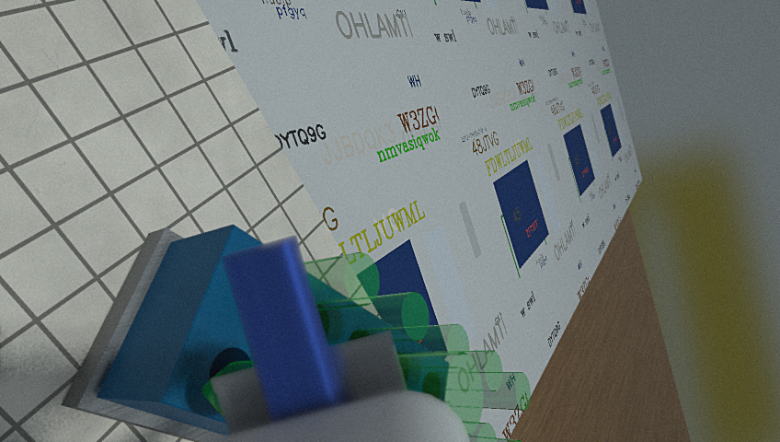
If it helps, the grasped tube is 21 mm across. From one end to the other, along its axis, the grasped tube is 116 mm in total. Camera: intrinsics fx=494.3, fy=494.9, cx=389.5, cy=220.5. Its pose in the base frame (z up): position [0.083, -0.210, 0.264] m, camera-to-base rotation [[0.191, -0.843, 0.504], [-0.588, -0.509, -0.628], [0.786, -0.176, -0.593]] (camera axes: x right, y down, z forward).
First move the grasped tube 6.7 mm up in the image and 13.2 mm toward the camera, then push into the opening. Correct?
No. That move goes the wrong way. Move the grasped tube 6.7 mm up in the image and 13.2 mm away from the camera. Then push it straight in.
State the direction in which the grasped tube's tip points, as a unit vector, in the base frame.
[-0.02, 0.02, -1.00]
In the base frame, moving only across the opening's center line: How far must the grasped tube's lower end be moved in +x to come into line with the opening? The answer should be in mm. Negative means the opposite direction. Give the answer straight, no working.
10.0
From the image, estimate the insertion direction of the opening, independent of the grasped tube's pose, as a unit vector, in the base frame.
[0.00, 0.00, -1.00]
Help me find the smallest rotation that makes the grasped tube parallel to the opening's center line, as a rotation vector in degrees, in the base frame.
[-1, -1, 0]
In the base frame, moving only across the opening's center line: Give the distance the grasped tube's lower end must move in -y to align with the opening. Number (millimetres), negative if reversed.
10.9
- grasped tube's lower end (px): [208, 389]
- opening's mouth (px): [231, 373]
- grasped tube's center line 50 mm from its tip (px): [294, 390]
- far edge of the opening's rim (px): [252, 374]
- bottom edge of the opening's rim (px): [228, 400]
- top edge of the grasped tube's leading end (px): [208, 382]
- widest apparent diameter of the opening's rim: 53 px
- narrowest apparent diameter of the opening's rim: 43 px
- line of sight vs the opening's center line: 34.8°
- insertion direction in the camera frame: [-0.79, 0.18, 0.59]
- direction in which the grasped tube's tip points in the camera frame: [-0.80, 0.19, 0.57]
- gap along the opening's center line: 4.5 mm
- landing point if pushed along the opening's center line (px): [201, 389]
